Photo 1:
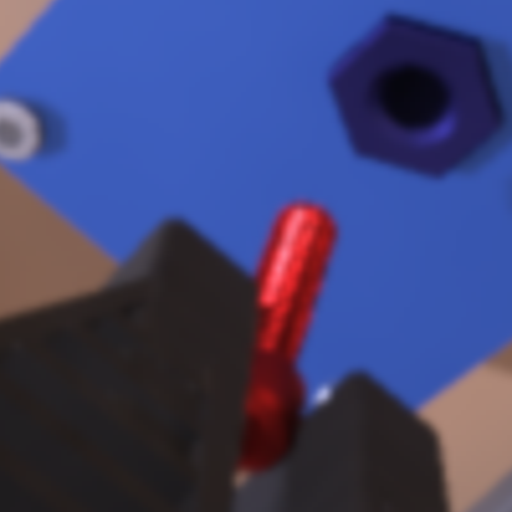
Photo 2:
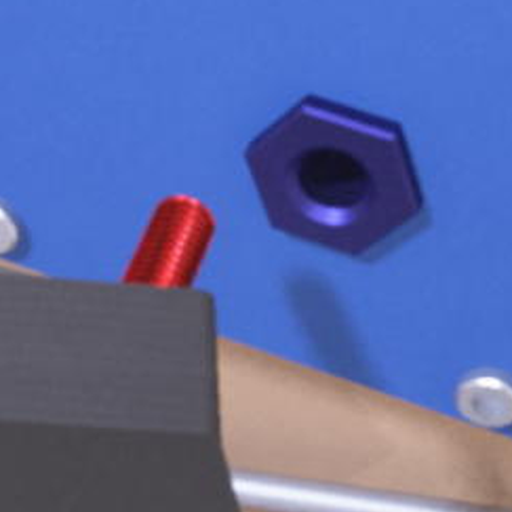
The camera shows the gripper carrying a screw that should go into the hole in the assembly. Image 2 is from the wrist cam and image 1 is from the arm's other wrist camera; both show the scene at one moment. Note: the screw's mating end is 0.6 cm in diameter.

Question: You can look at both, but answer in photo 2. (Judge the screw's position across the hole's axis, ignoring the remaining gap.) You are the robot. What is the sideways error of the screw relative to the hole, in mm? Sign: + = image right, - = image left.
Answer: -10.7 mm
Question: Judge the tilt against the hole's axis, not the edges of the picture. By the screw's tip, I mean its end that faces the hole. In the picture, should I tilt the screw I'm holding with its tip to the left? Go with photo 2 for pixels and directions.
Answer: No
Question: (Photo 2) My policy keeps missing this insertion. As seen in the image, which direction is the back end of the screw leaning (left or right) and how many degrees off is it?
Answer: Right, 2 degrees
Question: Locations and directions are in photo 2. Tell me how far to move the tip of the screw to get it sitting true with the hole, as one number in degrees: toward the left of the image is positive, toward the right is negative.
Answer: -2°
